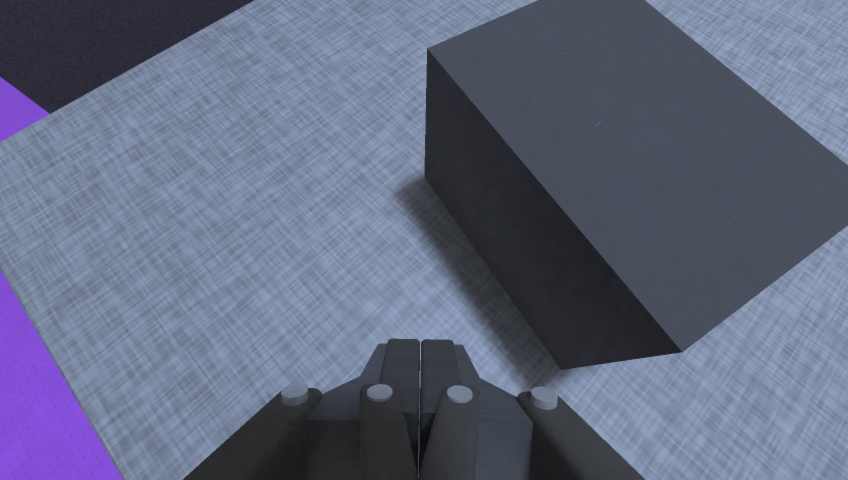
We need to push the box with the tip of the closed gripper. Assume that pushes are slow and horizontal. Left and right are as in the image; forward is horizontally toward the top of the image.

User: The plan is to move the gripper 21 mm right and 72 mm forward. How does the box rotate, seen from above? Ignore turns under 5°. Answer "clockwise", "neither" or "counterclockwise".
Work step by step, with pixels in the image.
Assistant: The push goes from (420, 366) to (484, 131).
In the image, it goes mostly up.
The center of mass is at (582, 183). Projected to the push's height, it's at (596, 166).
The push's line passes left of the center of mass.
Pushing up, left of the center of mass, turns it clockwise.
Answer: clockwise

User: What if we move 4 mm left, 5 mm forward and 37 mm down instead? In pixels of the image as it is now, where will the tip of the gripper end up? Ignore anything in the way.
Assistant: (408, 359)
